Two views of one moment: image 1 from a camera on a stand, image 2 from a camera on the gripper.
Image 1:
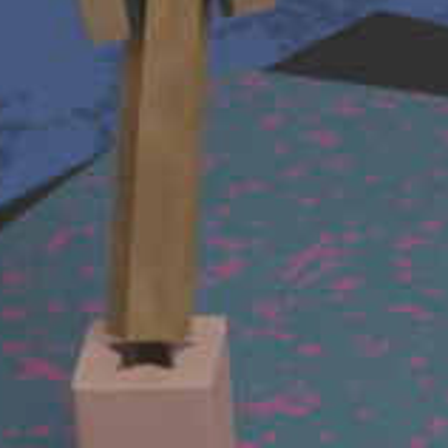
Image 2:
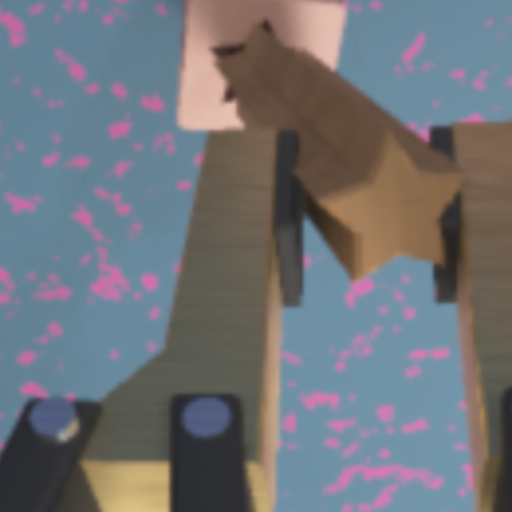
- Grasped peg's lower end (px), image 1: (149, 338)
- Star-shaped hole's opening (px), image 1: (149, 350)
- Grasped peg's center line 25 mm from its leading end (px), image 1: (156, 216)
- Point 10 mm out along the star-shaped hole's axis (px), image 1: (145, 306)
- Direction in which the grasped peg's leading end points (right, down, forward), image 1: [-0.06, 1.00, -0.03]
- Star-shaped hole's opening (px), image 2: (259, 68)
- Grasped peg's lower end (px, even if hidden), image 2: (260, 70)
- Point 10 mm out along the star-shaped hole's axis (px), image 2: (261, 93)
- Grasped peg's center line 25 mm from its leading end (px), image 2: (285, 96)
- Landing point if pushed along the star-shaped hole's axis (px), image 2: (259, 64)
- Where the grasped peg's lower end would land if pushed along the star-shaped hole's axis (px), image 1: (150, 348)
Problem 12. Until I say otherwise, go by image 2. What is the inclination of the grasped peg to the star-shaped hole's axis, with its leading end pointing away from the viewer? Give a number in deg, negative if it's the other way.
16.7
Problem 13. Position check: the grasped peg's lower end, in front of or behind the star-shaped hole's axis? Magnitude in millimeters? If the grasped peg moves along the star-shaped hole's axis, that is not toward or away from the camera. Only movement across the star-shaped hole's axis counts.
In front, 0.8 mm
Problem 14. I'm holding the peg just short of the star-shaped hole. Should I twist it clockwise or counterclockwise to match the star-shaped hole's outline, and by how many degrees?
Clockwise, 12.0 degrees.
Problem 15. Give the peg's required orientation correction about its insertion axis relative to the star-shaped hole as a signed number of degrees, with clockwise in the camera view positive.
12.0°
